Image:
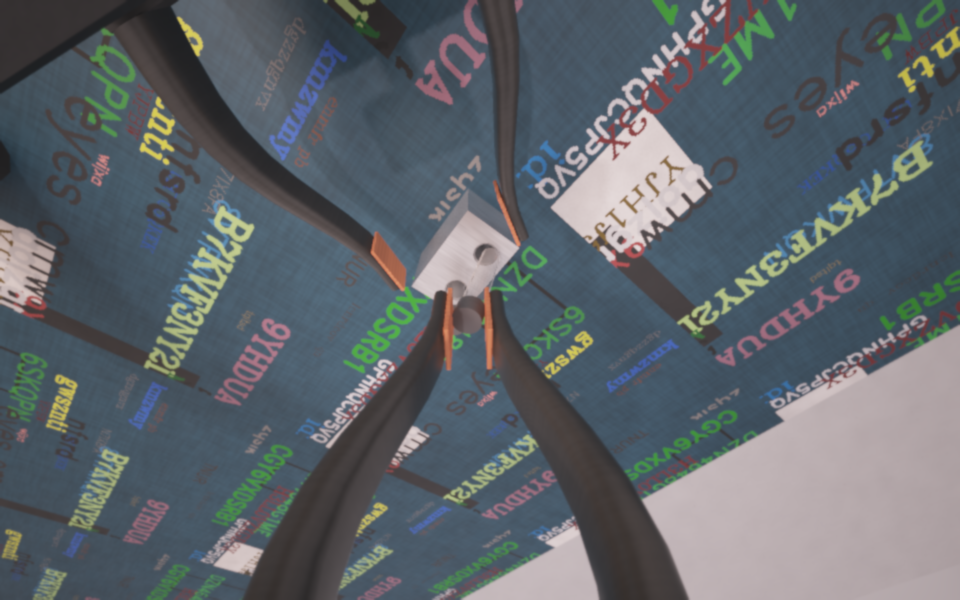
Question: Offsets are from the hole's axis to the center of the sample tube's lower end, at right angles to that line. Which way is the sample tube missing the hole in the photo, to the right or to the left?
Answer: It's missing it to the right.
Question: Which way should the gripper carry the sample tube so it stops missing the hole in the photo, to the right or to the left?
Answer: It should carry it to the left.
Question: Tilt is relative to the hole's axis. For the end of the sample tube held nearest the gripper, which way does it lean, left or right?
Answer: left
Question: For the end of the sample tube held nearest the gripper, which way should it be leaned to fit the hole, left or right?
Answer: right
